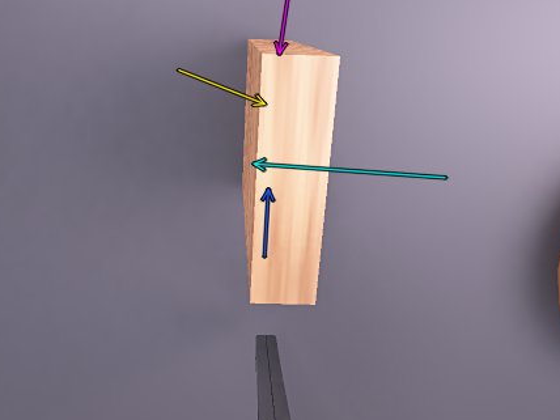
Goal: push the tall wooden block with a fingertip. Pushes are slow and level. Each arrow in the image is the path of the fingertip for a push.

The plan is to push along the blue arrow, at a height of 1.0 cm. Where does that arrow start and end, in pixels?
From (264, 256) to (268, 189)

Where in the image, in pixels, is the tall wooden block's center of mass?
(274, 143)

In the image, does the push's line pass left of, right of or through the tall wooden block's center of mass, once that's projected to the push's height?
Through it

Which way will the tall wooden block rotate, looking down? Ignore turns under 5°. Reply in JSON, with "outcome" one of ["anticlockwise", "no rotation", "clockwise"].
{"outcome": "no rotation"}
